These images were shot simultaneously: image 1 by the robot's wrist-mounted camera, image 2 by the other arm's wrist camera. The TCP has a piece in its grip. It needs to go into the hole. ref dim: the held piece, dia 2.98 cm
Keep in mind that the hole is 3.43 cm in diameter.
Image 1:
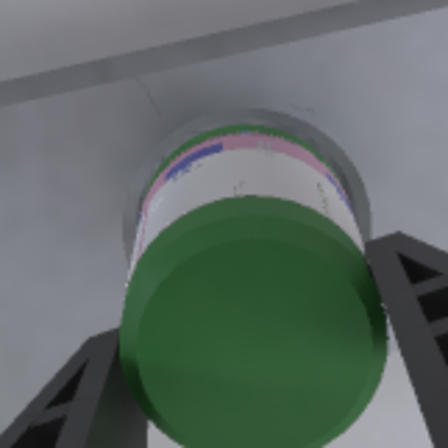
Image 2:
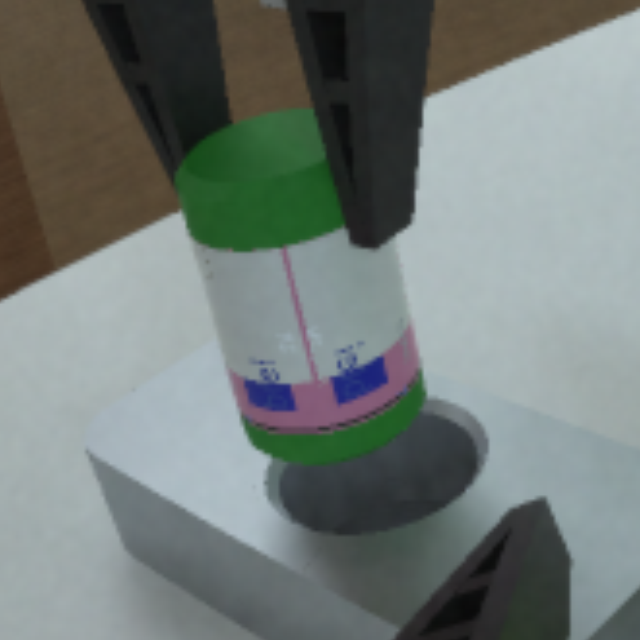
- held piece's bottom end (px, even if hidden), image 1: [244, 222]
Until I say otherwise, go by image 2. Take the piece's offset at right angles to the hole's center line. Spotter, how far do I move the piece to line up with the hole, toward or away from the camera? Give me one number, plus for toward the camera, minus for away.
-2.6 mm
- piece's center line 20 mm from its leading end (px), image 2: [310, 308]
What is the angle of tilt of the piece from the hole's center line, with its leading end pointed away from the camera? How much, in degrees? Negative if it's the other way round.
0.0
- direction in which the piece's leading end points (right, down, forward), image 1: [-0.01, -0.31, 0.95]
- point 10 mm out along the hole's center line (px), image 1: [248, 251]
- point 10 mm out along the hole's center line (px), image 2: [363, 411]
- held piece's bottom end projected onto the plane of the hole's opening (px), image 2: [352, 475]
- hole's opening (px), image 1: [247, 230]
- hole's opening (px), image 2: [375, 460]
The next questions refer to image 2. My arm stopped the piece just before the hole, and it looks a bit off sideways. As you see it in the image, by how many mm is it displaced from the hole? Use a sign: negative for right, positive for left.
+4.4 mm
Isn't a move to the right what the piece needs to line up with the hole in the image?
Yes
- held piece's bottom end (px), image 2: [337, 416]
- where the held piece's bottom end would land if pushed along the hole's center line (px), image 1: [243, 199]
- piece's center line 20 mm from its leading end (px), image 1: [248, 268]
